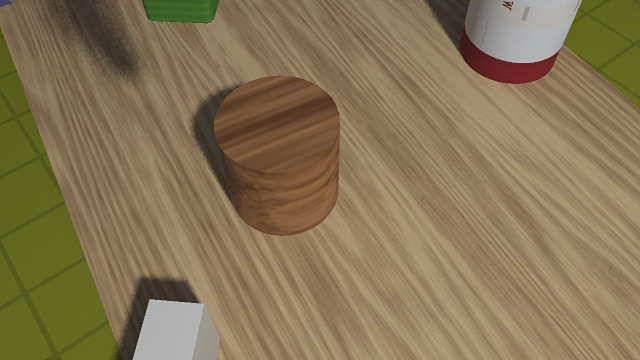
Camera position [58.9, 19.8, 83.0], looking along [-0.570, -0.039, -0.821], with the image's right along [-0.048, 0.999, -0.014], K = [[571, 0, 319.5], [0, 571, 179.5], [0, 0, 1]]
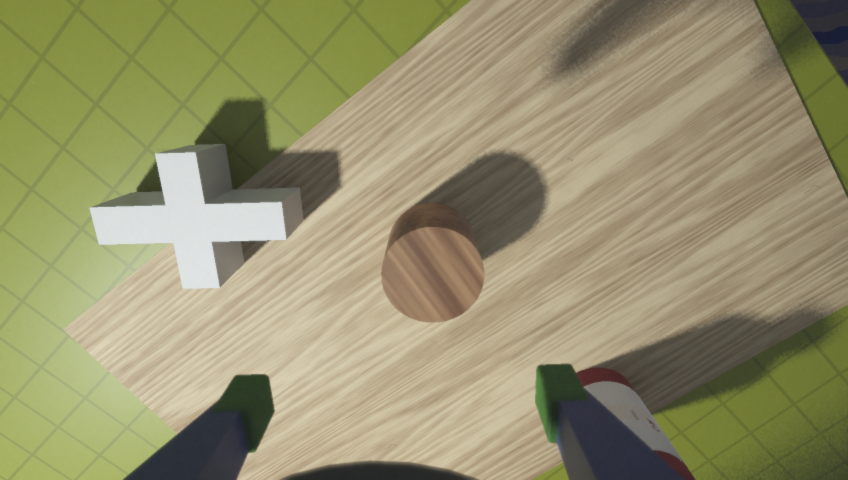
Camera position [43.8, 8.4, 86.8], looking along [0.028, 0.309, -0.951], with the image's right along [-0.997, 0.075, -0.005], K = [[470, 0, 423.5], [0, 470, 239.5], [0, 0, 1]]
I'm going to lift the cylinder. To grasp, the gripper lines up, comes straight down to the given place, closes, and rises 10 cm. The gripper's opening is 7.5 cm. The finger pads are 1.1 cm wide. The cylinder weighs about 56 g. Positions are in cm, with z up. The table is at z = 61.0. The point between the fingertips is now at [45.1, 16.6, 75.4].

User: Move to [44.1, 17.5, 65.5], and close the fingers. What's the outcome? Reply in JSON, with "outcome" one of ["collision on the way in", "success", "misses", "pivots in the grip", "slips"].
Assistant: {"outcome": "success"}

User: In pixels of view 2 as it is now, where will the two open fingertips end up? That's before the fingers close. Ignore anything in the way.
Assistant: [358, 282] and [510, 277]

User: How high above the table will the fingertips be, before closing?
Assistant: 4.5 cm
